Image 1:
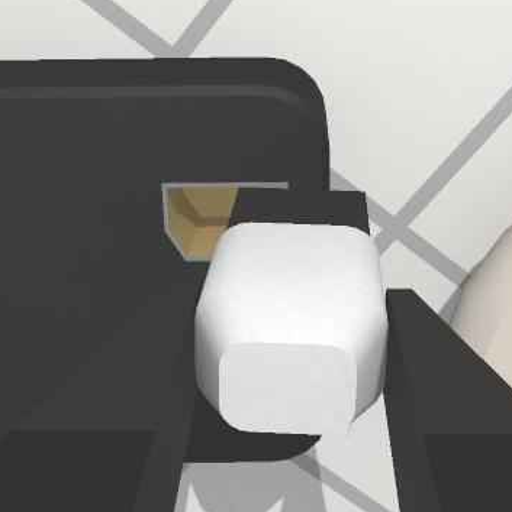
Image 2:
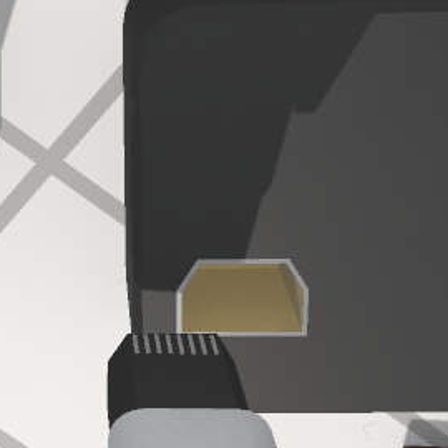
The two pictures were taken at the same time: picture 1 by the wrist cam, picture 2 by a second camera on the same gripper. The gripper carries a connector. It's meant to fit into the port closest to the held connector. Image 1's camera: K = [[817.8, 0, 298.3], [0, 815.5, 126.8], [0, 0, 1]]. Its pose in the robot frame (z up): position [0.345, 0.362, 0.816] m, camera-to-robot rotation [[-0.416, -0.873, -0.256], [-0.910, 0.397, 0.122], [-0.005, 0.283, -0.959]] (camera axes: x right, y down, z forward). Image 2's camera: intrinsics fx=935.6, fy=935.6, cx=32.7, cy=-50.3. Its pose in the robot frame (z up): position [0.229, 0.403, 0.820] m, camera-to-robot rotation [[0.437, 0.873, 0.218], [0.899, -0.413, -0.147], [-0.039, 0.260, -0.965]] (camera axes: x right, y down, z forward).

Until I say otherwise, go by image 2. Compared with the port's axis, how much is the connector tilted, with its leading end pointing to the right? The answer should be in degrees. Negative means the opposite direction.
-2

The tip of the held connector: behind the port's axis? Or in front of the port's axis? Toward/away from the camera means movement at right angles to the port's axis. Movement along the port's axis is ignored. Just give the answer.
Behind

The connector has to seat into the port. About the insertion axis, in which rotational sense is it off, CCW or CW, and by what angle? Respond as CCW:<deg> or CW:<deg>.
CW:2

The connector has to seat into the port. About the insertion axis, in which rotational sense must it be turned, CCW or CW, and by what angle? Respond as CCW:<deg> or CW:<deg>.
CCW:2

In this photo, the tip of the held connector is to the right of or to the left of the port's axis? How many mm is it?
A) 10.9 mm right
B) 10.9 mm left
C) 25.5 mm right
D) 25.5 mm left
B
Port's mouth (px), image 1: (226,222)
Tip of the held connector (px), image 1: (301,225)
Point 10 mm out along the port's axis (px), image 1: (219,252)
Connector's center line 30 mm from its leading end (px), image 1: (290,356)
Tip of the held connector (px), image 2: (170,367)
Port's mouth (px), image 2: (242,297)
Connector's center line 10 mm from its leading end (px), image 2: (182,426)
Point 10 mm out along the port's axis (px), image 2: (256,348)
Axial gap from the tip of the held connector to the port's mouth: 9.3 mm
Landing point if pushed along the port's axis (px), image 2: (163,320)
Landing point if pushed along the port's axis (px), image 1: (301,199)

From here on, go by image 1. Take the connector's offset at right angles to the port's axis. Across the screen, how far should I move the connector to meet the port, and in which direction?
9.9 mm to the left

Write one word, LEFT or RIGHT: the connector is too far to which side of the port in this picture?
RIGHT
